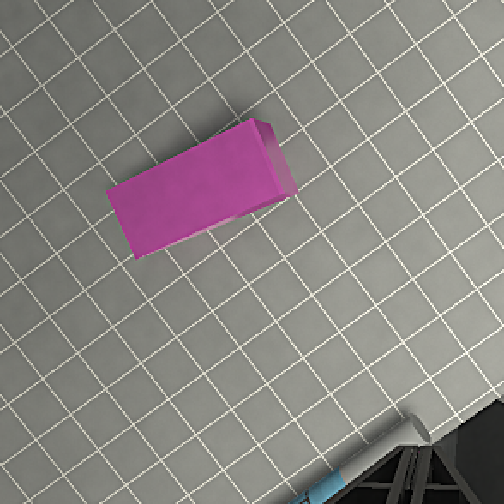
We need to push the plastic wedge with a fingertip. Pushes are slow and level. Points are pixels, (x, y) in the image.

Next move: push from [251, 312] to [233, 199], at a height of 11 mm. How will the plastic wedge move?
It slides, and turns counterclockwise by about 5° (seen from above).
